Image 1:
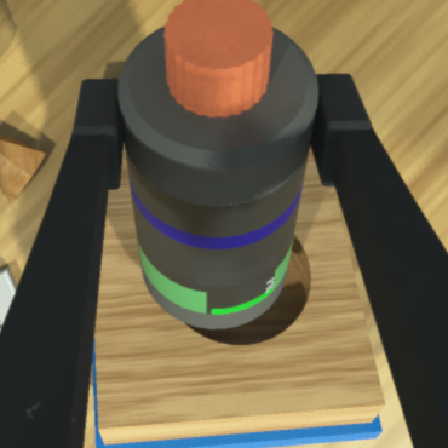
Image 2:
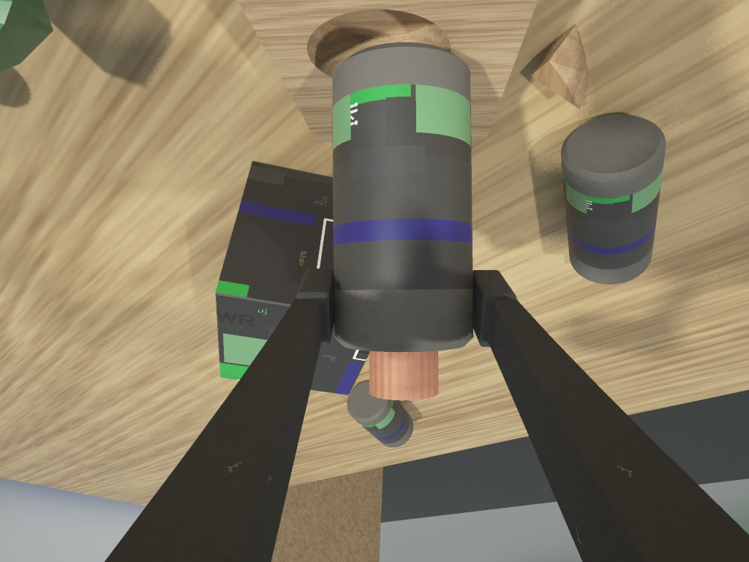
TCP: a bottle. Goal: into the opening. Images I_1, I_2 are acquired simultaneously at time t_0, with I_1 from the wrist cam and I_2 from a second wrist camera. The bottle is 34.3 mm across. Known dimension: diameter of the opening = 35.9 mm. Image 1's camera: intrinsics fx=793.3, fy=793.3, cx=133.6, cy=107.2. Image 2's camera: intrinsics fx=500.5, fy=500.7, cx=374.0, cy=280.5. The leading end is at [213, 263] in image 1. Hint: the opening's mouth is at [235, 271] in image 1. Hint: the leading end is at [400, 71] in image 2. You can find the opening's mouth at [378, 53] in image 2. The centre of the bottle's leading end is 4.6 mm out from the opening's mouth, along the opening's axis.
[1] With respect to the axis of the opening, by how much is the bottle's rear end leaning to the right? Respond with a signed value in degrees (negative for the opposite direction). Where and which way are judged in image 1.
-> -1
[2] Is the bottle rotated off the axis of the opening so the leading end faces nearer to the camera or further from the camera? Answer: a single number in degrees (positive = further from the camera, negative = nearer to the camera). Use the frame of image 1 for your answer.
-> -4
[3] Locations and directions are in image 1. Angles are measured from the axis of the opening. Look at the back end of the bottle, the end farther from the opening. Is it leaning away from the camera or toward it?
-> Away
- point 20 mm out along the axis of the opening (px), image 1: [240, 236]
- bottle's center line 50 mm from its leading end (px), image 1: [215, 140]
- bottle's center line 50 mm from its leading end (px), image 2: [402, 271]
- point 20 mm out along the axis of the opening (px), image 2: [378, 131]
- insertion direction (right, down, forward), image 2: [0.01, -1.00, 0.08]
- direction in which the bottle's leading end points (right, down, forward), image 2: [-0.01, -1.00, 0.02]
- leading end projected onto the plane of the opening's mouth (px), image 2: [400, 54]
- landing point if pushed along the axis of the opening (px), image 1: [212, 271]
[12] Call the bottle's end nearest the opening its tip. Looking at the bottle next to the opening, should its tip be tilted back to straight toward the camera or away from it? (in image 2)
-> Its tip should be tilted back away from the camera.
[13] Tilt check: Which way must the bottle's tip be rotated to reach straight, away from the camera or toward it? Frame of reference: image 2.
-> The tip must be rotated 4° away from the camera.
